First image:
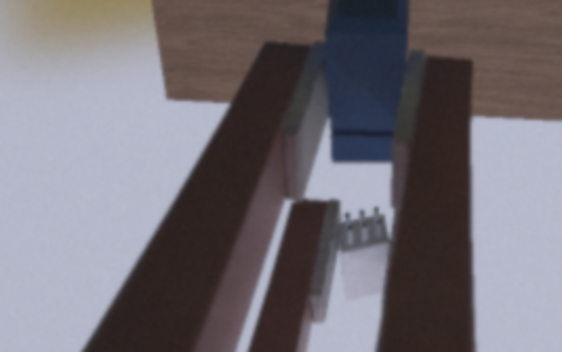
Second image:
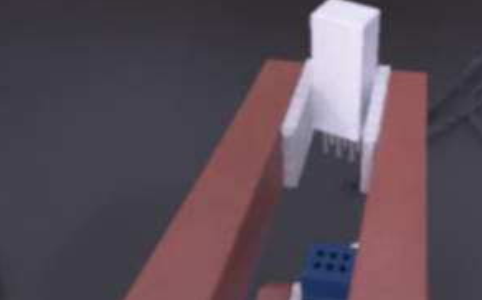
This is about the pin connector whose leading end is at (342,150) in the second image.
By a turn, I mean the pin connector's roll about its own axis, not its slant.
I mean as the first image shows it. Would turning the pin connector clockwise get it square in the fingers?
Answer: Yes
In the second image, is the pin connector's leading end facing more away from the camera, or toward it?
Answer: Away
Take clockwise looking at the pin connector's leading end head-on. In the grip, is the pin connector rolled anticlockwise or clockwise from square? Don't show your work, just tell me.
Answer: Anticlockwise
